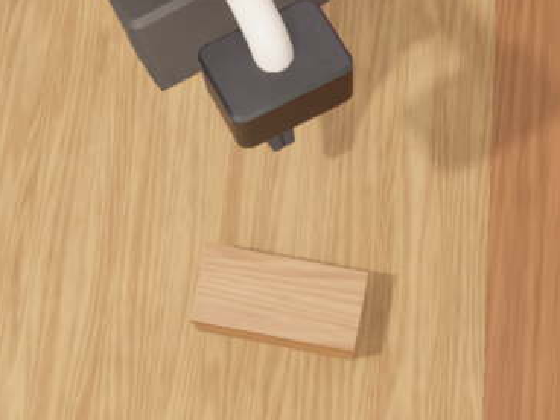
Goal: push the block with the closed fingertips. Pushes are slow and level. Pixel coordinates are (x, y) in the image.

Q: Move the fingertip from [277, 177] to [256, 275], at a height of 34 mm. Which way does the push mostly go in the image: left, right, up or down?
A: down

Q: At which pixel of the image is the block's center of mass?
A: [280, 302]

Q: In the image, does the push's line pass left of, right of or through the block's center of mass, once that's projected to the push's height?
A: Left of it

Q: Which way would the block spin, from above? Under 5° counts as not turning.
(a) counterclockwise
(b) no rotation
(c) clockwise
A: a
